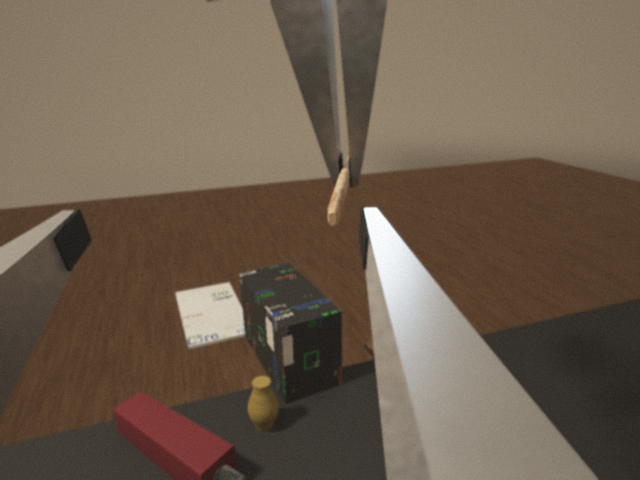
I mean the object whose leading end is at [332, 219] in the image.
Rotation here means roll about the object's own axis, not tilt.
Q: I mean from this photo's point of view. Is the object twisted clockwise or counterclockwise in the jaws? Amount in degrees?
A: Clockwise, 4°

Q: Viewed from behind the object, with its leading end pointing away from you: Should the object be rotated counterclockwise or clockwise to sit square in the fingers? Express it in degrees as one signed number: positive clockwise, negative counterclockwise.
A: +4
